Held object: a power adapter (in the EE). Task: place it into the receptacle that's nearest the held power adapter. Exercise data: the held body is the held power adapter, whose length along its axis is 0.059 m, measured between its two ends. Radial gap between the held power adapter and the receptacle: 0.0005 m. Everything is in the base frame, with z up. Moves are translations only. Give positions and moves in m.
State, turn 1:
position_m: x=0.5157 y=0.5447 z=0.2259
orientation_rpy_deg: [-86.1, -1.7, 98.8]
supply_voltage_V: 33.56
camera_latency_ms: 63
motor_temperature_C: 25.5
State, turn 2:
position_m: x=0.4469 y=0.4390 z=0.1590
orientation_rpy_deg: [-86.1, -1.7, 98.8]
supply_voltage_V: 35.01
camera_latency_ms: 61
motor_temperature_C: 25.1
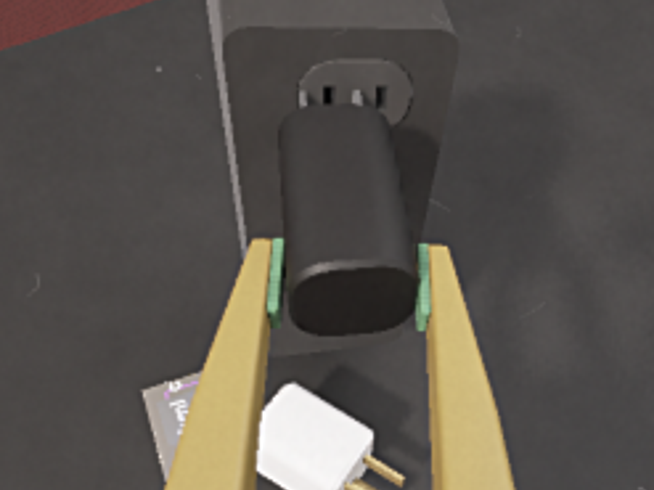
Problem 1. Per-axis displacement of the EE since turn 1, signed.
x=-0.0688 y=-0.1057 z=-0.0669
